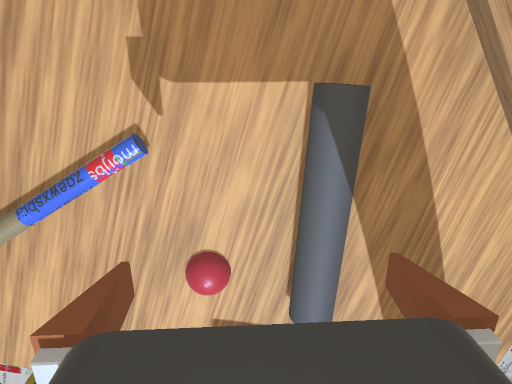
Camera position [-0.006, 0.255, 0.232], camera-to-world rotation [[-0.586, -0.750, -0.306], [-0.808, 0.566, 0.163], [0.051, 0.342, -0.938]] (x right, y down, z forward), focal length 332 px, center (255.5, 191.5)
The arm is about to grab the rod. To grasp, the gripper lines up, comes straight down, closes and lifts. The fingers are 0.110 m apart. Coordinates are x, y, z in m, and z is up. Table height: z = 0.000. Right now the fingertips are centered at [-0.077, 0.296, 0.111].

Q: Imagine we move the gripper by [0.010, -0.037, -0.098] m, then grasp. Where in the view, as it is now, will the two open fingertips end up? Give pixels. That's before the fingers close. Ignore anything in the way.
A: [206, 155] and [367, 151]

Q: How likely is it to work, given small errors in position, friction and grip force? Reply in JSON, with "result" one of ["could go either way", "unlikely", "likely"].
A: {"result": "likely"}
